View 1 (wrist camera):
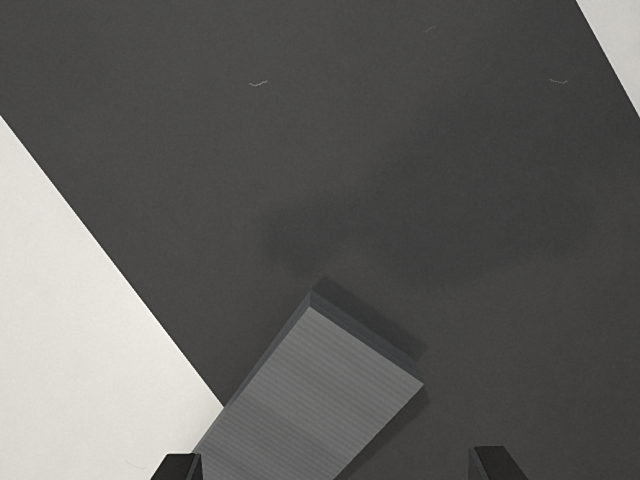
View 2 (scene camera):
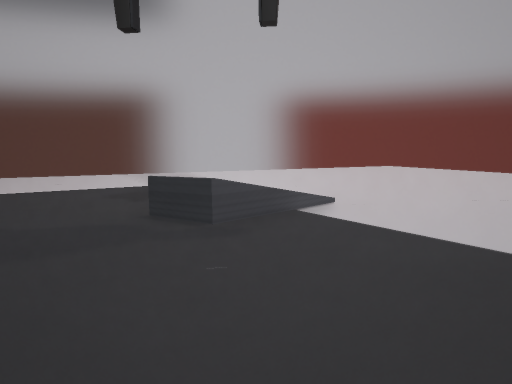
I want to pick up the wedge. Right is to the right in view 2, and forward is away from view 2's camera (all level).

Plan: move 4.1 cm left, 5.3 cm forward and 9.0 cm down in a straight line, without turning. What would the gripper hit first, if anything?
The wedge
